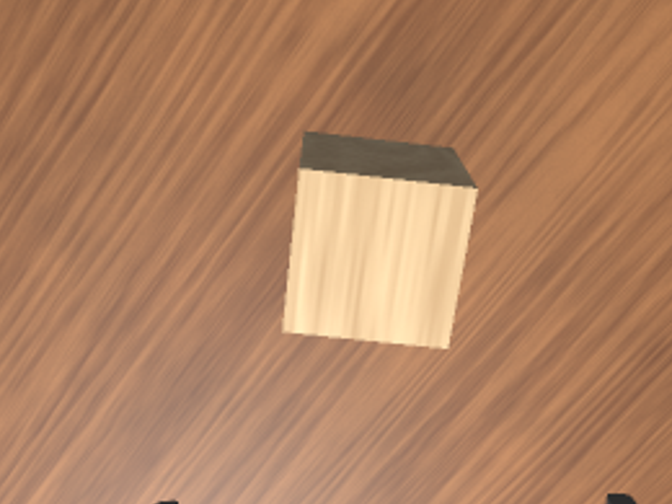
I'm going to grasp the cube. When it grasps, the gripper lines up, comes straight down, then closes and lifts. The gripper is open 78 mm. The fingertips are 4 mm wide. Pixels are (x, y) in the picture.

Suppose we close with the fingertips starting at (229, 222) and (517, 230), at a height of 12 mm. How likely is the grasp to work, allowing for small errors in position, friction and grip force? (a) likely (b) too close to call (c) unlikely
a
